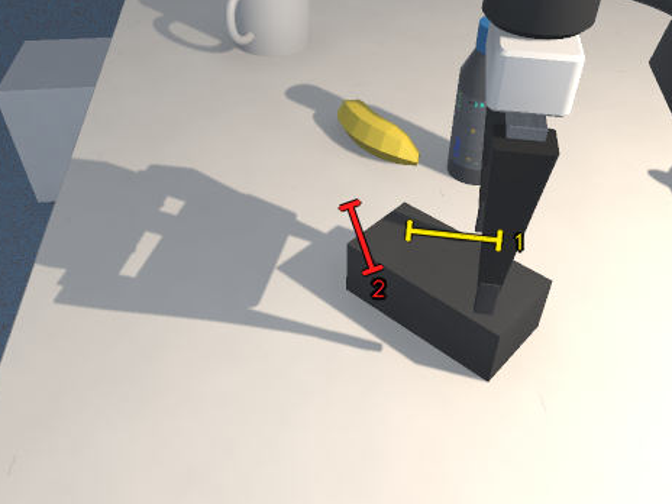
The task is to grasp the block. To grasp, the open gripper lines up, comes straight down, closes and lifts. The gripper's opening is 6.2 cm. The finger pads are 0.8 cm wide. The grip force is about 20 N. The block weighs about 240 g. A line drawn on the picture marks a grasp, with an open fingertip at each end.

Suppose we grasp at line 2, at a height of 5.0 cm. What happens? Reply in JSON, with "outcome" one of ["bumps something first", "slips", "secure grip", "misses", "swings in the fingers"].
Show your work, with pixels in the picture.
Open fingertips: (349, 205) and (372, 270)
Way in: clear.
Between the pads: nothing. They close 0.9 cm short of it.
Answer: {"outcome": "misses"}
